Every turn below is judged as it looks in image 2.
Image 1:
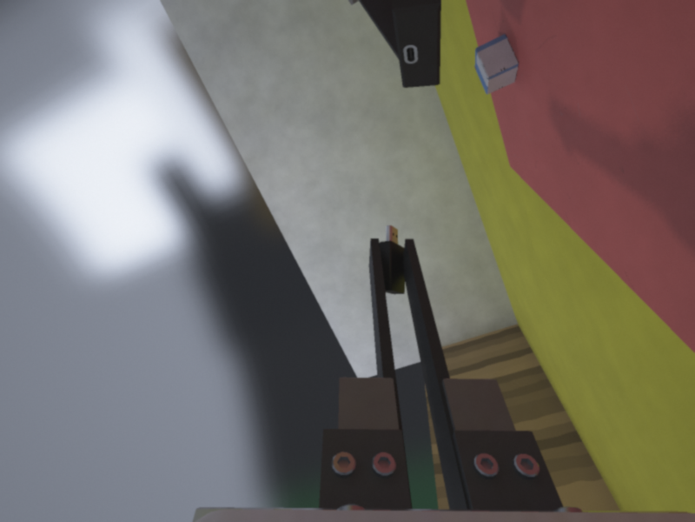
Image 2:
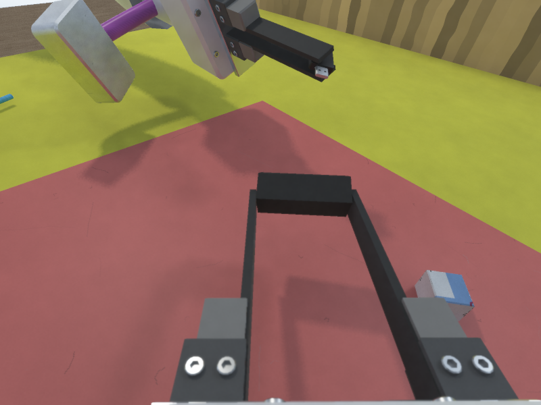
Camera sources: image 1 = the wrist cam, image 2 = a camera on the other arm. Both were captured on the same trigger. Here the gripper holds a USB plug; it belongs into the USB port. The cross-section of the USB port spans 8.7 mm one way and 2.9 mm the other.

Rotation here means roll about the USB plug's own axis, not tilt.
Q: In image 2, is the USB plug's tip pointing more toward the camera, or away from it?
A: toward
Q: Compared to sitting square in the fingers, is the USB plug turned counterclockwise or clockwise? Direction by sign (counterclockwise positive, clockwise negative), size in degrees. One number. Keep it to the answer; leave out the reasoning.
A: -29.2
